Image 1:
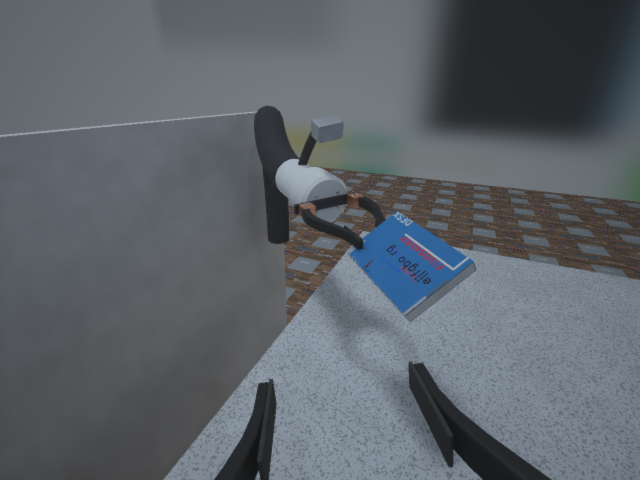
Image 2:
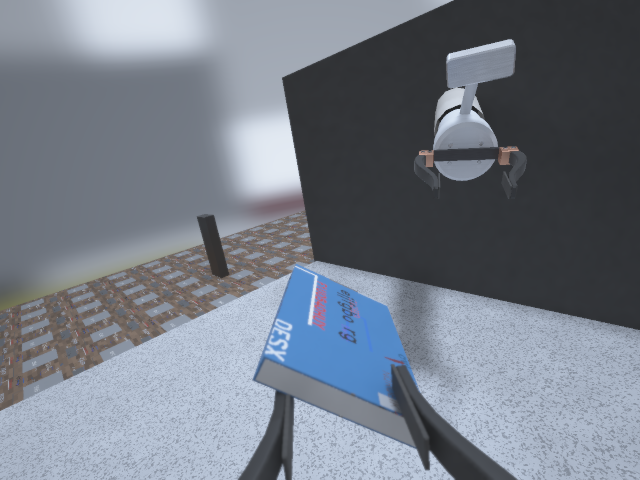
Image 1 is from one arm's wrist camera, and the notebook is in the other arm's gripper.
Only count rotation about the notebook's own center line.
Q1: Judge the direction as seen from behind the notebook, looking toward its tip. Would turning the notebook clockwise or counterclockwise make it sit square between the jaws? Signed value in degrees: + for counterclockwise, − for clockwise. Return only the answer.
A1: 31

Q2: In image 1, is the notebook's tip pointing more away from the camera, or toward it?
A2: toward

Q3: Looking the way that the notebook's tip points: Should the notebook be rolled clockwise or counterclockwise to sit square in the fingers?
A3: counterclockwise

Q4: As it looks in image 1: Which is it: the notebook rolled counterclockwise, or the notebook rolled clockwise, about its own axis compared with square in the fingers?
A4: counterclockwise
